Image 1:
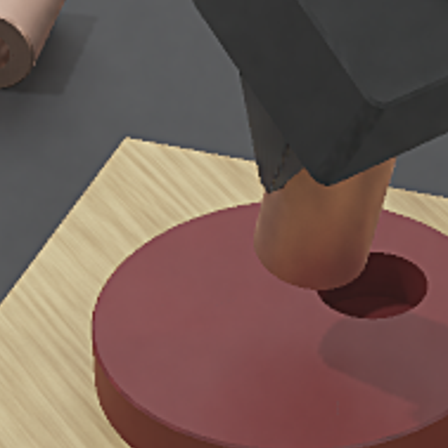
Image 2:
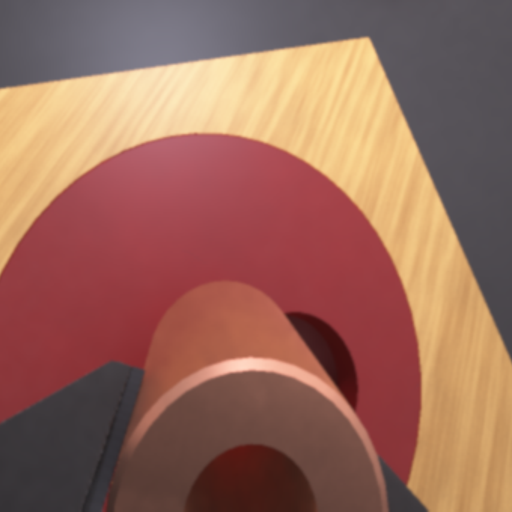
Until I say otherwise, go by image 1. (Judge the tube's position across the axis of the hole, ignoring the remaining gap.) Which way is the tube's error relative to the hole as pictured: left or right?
Left
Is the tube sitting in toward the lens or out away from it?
in
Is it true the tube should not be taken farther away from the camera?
No
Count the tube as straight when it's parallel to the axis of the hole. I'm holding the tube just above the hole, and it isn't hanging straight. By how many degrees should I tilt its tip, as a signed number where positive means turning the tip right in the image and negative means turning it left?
10°
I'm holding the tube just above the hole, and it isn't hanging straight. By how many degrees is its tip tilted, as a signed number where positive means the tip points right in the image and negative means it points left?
-10°
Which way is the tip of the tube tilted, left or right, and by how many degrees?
Left, 10 degrees
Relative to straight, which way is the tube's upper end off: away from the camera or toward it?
Its upper end is off toward the camera.
